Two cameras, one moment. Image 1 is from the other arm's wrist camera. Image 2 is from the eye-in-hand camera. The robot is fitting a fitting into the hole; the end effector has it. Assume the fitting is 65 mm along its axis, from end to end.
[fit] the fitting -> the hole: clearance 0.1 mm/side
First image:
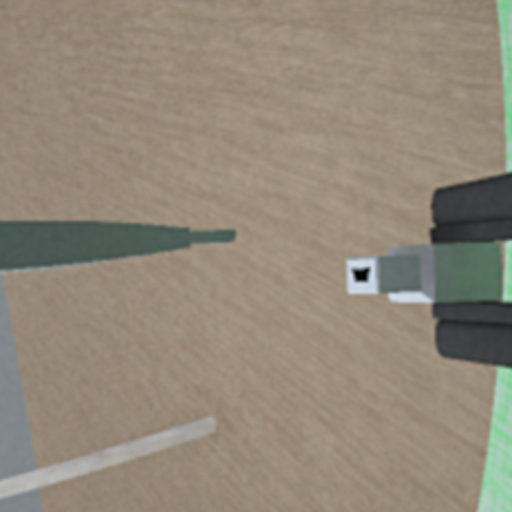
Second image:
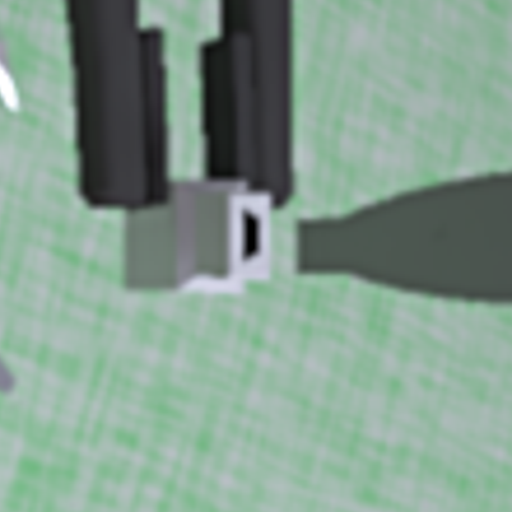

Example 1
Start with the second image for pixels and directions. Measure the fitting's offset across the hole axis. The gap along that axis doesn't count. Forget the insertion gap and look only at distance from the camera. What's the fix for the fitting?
Move it away from the camera.

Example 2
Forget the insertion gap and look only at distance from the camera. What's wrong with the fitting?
Too close to the camera.

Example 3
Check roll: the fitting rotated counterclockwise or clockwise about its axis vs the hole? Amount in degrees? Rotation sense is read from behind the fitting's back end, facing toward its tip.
counterclockwise, 2 deg

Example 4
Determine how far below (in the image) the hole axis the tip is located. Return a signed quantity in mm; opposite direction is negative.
1.2

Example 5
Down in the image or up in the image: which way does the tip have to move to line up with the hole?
up

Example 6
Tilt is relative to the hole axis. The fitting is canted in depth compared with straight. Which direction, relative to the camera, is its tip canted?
Toward the camera

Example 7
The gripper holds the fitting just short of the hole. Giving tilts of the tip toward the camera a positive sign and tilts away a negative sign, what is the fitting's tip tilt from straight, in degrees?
+2°
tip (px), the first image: (230, 236)
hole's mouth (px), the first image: (361, 275)
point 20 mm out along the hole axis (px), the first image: (236, 278)
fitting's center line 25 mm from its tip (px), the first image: (51, 245)
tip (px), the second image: (302, 246)
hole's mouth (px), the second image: (251, 235)
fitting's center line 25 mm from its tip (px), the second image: (468, 240)
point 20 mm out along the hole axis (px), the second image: (353, 233)
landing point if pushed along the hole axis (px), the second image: (202, 247)
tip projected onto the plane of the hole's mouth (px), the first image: (354, 235)
